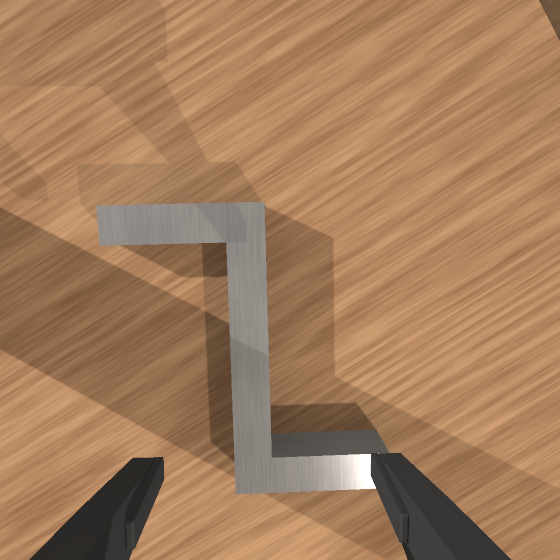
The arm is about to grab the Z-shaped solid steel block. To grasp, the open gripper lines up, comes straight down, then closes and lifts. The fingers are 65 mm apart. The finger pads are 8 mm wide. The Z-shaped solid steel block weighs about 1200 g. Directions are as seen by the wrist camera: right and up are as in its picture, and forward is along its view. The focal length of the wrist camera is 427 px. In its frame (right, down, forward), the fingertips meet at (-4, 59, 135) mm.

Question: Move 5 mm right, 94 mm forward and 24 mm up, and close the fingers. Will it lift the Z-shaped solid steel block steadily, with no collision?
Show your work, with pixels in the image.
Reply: Open fingertips: (221, 346) and (342, 344)
Their height above the table: 20 mm
Way in: clear.
The fingers overlap it by 8 mm from their tips.
Width at the pads: 19 mm
Once gripped, the pads press on it head-on.
Weight: about 1200 g
Center of mass: (250, 346), 1 mm horizontally from the middle of where it's gripped
The pads can hold that.
Answer: Yes

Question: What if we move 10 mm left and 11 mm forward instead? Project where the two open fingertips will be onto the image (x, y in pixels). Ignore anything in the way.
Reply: (143, 453) and (333, 449)

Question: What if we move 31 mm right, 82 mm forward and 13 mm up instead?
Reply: (269, 370) and (397, 369)

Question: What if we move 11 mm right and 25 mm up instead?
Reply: (198, 387) and (404, 384)
